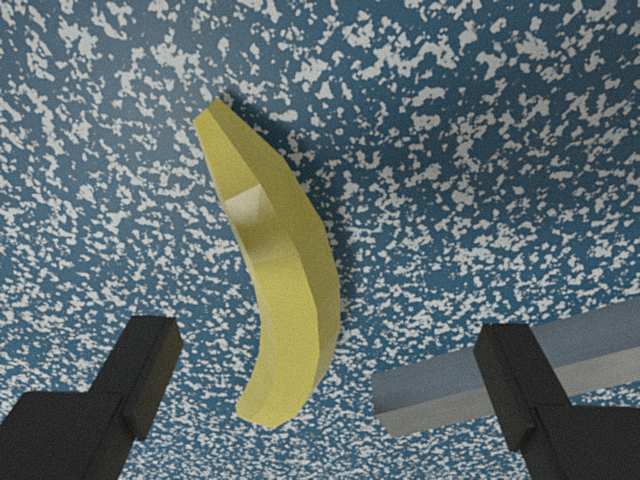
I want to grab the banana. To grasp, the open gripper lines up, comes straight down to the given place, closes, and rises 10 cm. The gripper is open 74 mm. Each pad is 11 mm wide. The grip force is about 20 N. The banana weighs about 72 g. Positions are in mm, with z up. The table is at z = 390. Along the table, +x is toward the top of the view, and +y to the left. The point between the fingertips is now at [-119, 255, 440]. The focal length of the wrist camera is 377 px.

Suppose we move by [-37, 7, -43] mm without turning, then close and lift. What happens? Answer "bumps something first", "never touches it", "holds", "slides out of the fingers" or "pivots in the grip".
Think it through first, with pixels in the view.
Open fingertips: [219, 308] and [403, 312]
Their height above the table: 7 mm
Way in: clear.
The fingers overlap it by 20 mm from their tips.
Width at the pads: 30 mm
Once gripped, the pads press on it head-on.
Weight: about 72 g
Center of mass: [283, 321], 7 mm horizontally from the middle of where it's gripped
The pads can hold that.
Answer: holds

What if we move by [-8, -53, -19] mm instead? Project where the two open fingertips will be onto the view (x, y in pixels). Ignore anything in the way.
[381, 302] and [631, 307]

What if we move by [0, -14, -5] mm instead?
[239, 316] and [525, 323]

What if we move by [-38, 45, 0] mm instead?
[64, 408] and [300, 414]

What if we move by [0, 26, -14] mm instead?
[105, 290] and [367, 295]
